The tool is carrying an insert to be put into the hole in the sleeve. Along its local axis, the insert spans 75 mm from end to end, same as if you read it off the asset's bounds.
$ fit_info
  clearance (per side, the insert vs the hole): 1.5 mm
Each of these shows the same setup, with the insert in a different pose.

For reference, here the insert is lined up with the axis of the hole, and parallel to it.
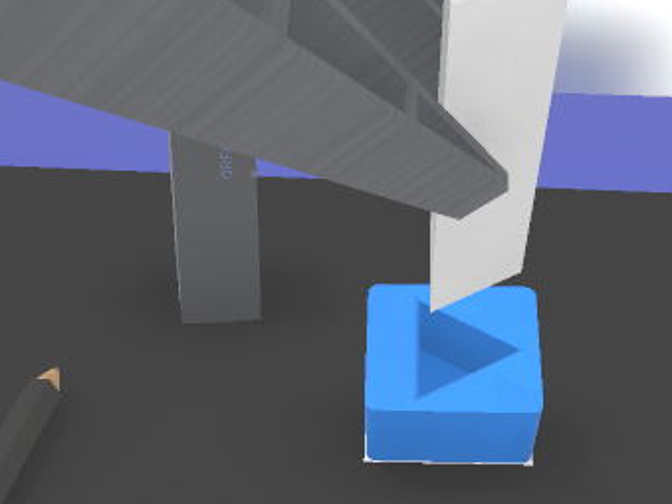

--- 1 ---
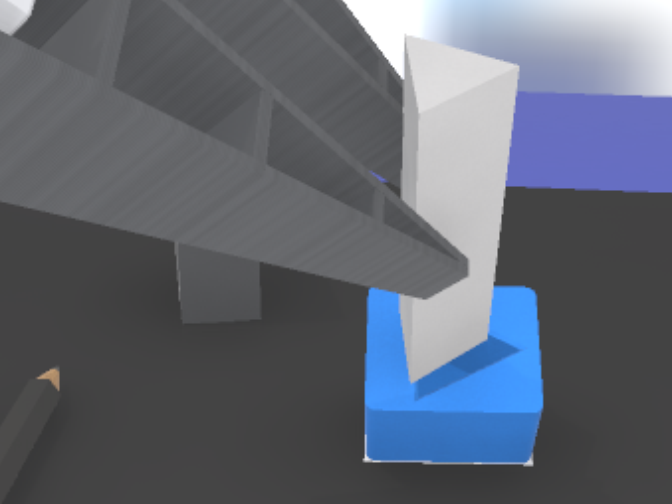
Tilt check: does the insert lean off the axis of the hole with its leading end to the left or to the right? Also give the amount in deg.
1° right
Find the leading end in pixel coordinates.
[432, 343]
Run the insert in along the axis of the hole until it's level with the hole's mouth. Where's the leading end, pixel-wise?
[431, 347]
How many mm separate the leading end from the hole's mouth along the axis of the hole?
2 mm

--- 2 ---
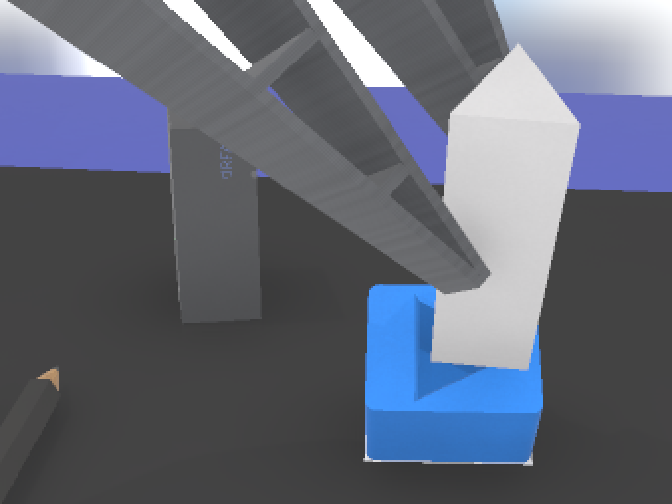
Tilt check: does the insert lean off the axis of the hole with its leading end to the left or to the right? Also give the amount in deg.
0°
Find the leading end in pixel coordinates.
[481, 342]
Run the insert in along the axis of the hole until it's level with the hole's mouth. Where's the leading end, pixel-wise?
[480, 346]
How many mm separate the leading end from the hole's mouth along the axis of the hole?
1 mm

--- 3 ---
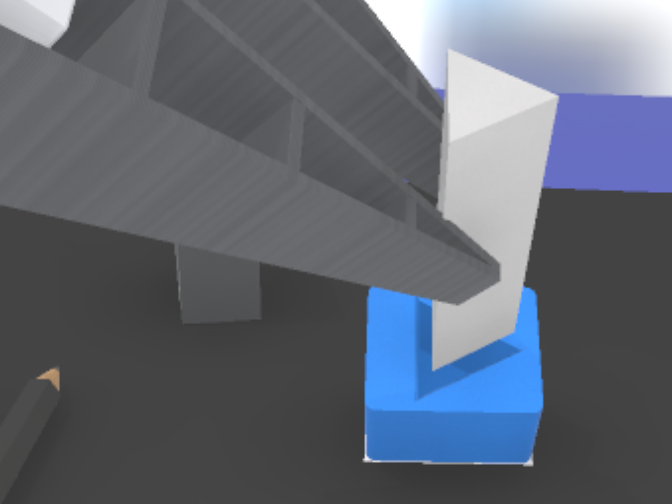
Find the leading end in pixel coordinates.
[459, 330]
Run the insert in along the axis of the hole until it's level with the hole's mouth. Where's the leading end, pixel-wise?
[459, 332]
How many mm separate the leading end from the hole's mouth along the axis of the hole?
1 mm

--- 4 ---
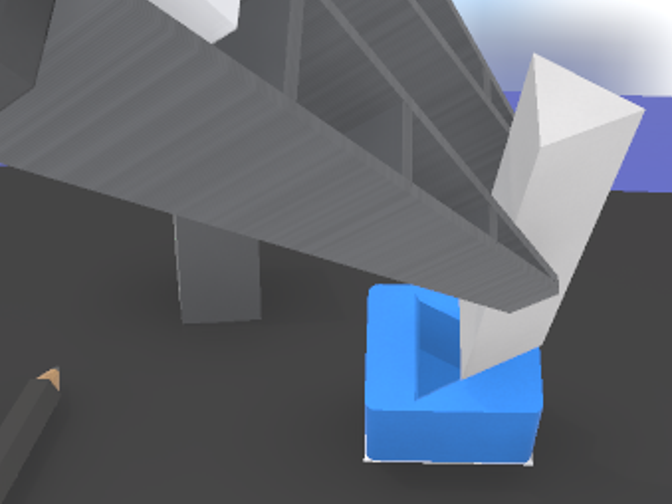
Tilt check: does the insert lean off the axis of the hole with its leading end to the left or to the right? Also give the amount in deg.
7° left
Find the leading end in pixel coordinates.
[487, 340]
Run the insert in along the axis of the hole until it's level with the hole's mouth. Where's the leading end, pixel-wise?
[486, 345]
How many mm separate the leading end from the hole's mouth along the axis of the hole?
2 mm

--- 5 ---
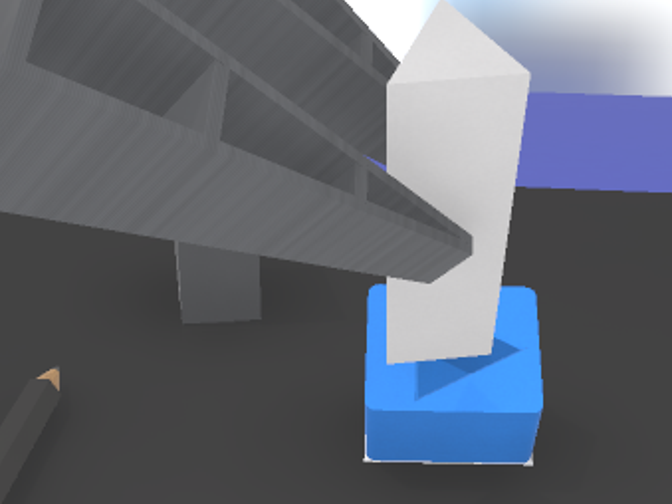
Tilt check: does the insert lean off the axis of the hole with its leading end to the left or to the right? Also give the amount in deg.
0°
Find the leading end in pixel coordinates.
[434, 334]
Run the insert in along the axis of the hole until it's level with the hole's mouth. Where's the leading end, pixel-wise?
[431, 381]
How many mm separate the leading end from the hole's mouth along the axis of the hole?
18 mm
